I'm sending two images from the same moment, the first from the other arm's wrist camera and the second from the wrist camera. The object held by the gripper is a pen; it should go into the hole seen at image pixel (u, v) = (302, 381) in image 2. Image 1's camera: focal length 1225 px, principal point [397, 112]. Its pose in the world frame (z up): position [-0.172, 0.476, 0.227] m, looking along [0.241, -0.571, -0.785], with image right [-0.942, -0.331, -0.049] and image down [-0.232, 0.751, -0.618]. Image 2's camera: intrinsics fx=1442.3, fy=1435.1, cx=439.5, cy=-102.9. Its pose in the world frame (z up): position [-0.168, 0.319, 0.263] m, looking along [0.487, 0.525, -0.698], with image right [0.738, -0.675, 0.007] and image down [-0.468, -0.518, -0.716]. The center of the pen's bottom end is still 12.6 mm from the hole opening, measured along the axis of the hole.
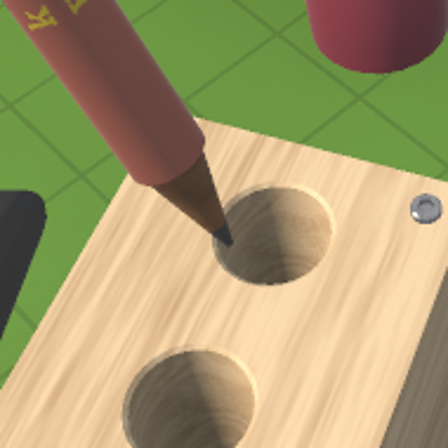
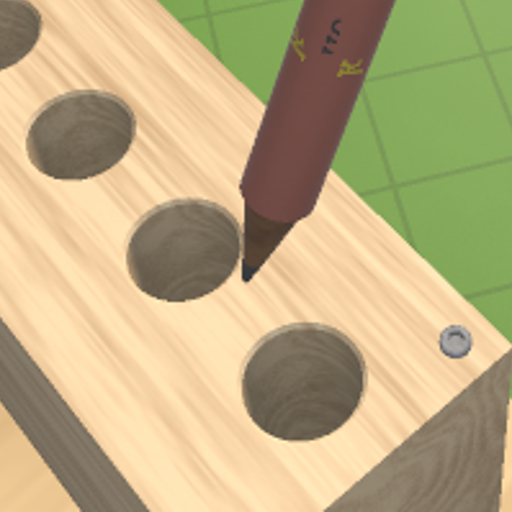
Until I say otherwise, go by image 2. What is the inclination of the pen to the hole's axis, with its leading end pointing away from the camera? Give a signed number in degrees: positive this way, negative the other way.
-8
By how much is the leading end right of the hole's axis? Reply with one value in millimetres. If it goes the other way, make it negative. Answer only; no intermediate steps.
-5.3
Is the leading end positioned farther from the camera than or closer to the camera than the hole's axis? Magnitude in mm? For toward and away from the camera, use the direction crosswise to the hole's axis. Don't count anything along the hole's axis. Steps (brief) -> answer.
Image 2: leading end at [245, 279], hole at [302, 381]
Image 1: leading end at [229, 243], hole at [273, 232]
Let g be the gap along the axis, d the offset away from image 2's camera, and s the offset to the right in image 2
s ≈ -5.3 mm
In image 2 it looks 13.5 mm out along the axis: 0.46 g + 0.89 d + 0.03 s = 13.5
In image 1 it looks -0.1 mm out along the axis: 0.55 g - 0.36 d + 0.75 s = -0.1
Solving: g = 12.8 mm, d = 8.7 mm
So: 8.7 mm farther
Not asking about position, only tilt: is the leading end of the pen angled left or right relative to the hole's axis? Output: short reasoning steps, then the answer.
Leading end at [245, 279]
30 mm back along its center line: [308, 111]
If it were straight, that would be at [223, 141]
The difference has a component of 89.3 px right
At about 8.69 px/mm, that's 89.3 / 8.69 = 10.3 mm
Its top leans asin(10.3 / 30) = 20° that way, so its leading end points left
So: Left
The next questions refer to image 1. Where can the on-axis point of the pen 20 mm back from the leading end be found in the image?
[152, 132]
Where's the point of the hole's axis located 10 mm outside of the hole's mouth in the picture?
[264, 190]
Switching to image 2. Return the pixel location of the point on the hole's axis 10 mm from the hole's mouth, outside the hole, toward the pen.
[297, 343]
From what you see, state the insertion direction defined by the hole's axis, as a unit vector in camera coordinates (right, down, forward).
[-0.01, 0.72, 0.70]
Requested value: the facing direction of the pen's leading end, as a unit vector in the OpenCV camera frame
[-0.31, 0.80, 0.51]
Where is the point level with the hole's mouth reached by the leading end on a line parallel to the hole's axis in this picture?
[253, 329]
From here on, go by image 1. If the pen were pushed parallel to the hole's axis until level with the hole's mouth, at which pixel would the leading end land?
[244, 294]
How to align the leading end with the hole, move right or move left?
Right
